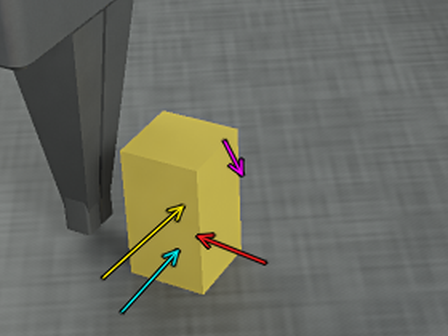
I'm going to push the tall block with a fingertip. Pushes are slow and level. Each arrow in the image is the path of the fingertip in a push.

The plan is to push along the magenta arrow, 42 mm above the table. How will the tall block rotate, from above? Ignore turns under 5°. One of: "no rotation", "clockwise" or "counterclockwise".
clockwise
